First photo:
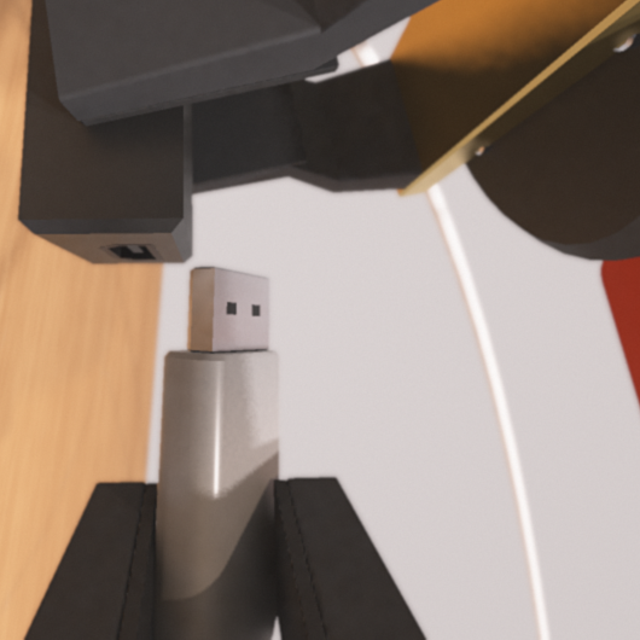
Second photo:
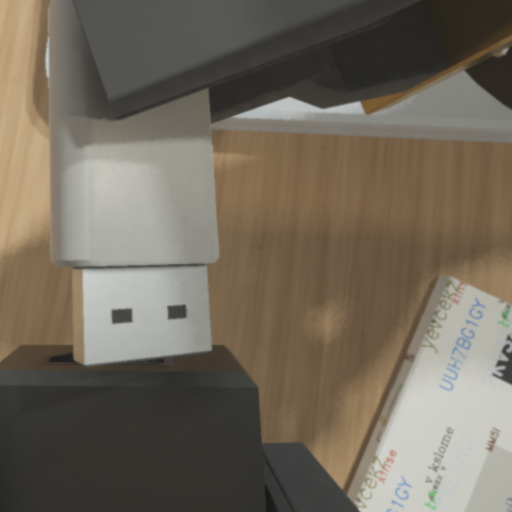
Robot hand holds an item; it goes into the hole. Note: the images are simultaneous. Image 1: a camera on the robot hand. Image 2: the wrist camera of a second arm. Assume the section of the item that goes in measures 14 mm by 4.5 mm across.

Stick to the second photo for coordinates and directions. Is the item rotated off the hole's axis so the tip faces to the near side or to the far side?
Near side
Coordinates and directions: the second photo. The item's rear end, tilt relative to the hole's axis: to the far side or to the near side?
Far side
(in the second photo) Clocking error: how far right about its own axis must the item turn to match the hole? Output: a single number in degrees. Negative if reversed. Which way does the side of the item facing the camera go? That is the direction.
-30
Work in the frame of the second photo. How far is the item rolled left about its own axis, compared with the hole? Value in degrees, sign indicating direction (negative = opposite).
-30
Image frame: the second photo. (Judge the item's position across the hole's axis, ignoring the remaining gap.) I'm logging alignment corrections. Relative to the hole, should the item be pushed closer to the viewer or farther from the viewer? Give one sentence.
It should be pushed farther from the viewer.
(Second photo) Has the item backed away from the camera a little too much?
No
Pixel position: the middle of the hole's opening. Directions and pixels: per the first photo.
(132, 253)
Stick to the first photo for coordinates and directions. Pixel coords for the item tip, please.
(227, 272)
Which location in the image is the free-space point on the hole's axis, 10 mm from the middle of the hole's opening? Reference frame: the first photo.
(131, 333)
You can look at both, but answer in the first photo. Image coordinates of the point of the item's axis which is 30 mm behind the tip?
(221, 553)
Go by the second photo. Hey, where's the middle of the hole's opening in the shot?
(106, 358)
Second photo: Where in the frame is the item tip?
(140, 356)
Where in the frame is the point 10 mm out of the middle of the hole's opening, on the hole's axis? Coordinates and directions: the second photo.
(104, 276)
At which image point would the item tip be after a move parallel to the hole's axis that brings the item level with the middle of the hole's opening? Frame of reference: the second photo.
(141, 387)
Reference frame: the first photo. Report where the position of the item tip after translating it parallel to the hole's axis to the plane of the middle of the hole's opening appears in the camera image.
(227, 247)
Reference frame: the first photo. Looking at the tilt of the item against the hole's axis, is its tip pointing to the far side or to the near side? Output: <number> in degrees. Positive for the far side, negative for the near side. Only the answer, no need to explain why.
0
